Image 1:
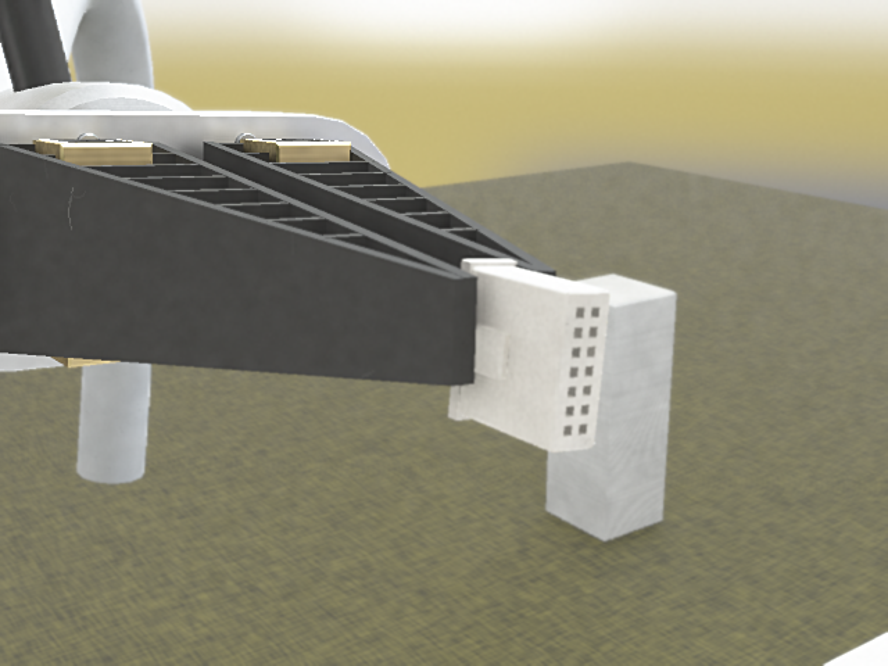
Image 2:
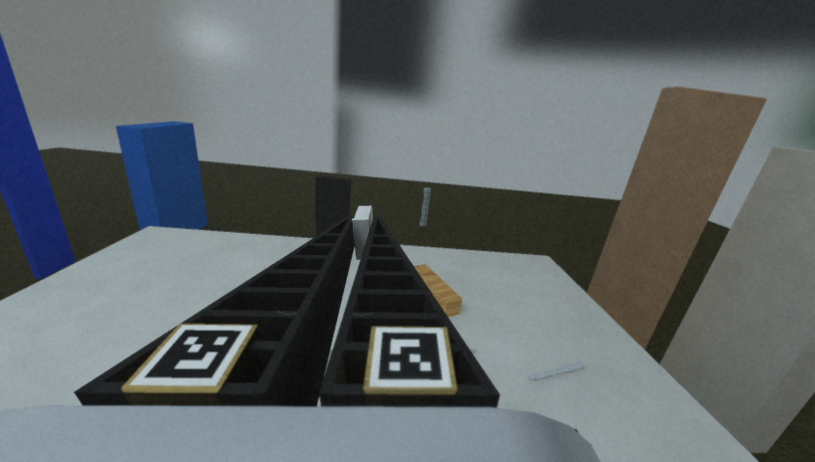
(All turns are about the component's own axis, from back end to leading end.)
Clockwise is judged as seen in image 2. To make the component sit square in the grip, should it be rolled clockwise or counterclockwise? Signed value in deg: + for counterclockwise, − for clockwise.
-3
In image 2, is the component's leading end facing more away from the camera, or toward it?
Away
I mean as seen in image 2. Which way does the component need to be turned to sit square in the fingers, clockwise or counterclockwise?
Clockwise
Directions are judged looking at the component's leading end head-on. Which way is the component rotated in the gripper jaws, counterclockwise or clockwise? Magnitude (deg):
Clockwise, 3 degrees
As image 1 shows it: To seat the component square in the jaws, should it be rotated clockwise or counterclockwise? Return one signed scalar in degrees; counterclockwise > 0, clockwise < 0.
3
